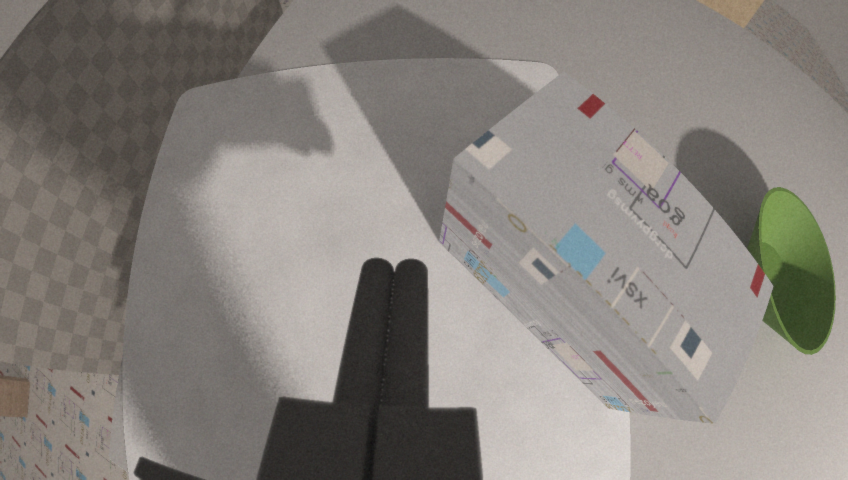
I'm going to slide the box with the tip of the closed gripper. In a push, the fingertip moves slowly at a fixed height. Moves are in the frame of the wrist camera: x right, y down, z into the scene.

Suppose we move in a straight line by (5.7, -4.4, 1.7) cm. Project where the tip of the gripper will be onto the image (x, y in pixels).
(519, 172)

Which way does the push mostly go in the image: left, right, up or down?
right

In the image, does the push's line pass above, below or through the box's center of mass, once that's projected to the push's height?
Above it

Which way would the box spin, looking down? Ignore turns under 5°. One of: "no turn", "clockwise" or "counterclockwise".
clockwise
